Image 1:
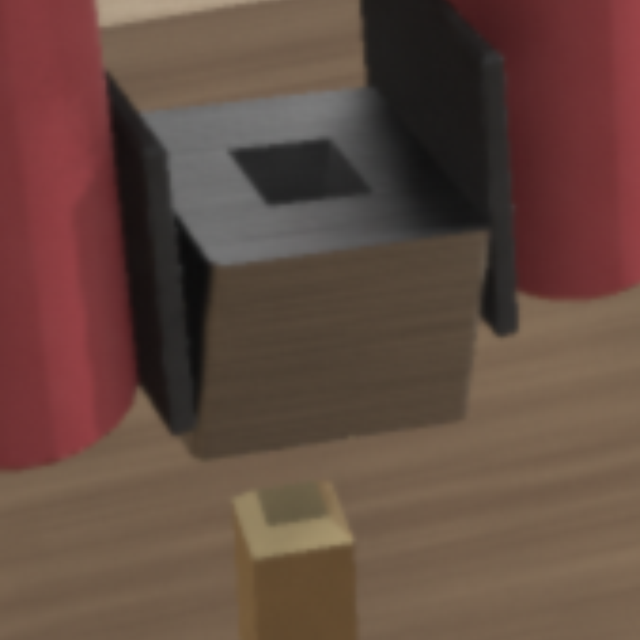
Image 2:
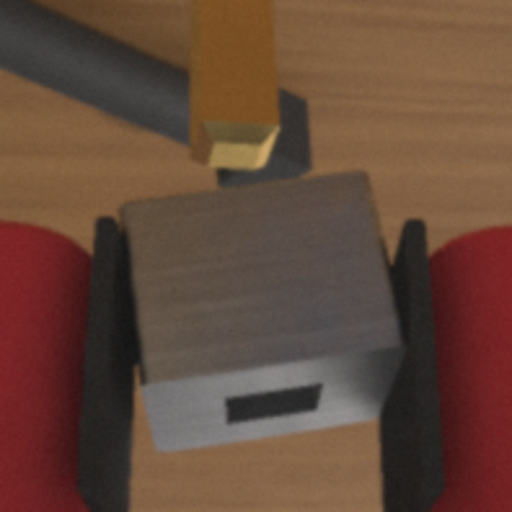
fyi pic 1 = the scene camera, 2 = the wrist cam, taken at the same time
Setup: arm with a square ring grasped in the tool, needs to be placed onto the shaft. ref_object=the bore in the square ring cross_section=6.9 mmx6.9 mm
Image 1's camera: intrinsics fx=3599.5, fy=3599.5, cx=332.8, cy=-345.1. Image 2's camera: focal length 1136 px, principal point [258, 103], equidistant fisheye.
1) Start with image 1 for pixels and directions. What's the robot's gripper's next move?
Swing the square ring's rear end 8° left, pivoting on its leading end. Twist it 10° clockwise, as seen from its rear end. Shift the square ring 2 mm closer to the camera. Then slide it straight on.
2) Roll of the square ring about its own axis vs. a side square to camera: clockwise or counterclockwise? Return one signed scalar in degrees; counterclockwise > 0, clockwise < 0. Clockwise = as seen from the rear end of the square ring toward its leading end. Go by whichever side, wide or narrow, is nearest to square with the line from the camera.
25
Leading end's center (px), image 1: [278, 363]
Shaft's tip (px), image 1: [291, 503]
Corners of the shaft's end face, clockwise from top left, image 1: [255, 490], [315, 480], [329, 516], [267, 526]
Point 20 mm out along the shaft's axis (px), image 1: [279, 227]
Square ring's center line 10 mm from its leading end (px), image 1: [294, 223]
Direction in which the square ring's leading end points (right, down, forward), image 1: [-0.10, 0.93, 0.36]
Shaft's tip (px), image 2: [234, 156]
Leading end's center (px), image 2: [242, 238]
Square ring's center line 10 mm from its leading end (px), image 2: [264, 358]
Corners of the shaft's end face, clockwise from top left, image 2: [214, 142], [261, 145], [253, 169], [207, 166]
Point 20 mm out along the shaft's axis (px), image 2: [241, 385]
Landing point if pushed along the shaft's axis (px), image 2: [239, 141]
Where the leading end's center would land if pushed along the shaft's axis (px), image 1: [284, 481]
